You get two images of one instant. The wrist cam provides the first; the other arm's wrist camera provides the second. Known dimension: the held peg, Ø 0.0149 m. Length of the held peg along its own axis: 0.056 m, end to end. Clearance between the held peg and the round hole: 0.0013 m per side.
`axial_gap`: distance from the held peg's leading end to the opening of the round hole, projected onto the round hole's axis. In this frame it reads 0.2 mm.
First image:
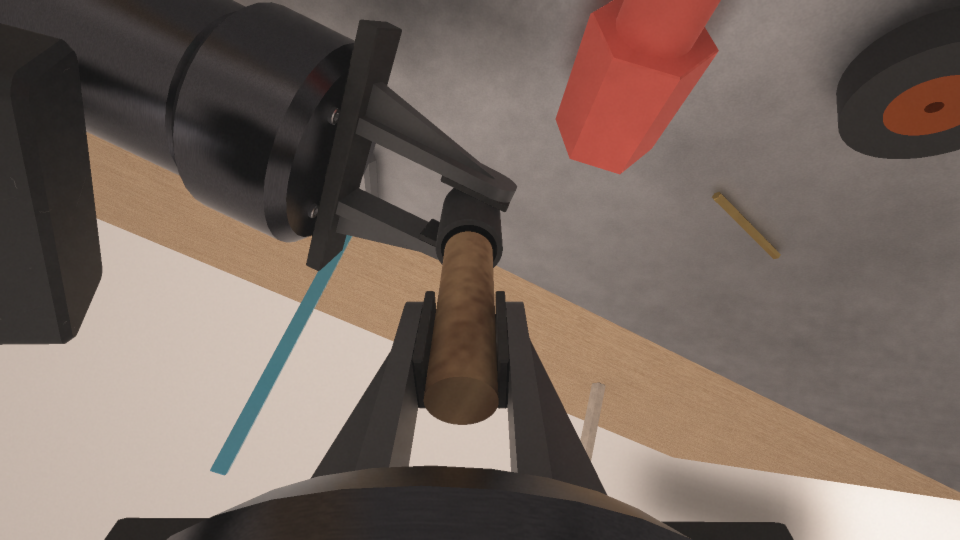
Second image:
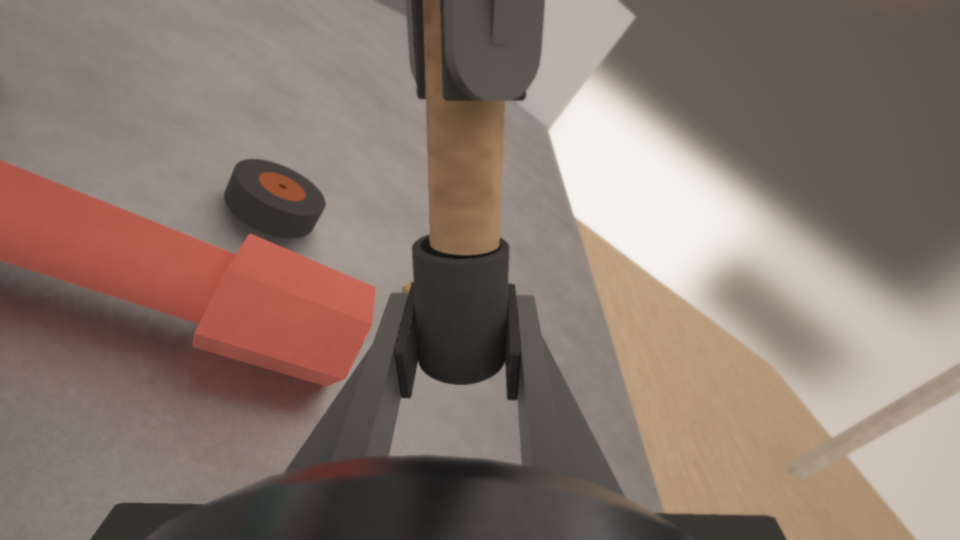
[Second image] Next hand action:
It's lined up and straight, so guide it straight in.

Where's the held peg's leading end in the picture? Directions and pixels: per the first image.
[468, 252]

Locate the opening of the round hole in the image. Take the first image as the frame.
[469, 249]

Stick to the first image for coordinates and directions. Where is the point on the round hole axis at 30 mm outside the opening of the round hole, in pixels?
[465, 312]

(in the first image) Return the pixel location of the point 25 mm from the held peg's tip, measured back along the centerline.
[466, 303]

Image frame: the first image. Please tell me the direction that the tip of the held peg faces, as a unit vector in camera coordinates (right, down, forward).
[0.00, -0.57, 0.82]

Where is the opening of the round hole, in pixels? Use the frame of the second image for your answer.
[461, 244]

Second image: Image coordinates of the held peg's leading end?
[464, 242]

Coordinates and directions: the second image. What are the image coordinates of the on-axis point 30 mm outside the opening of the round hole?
[459, 91]

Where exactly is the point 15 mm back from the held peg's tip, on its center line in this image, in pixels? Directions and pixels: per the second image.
[465, 171]

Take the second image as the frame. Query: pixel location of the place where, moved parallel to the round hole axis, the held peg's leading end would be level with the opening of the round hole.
[464, 243]

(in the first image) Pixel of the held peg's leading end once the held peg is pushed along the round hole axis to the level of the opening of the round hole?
[468, 252]

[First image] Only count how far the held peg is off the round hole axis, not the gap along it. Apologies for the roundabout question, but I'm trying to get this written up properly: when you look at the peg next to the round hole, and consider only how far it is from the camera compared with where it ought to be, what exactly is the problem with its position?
It's too far from the camera
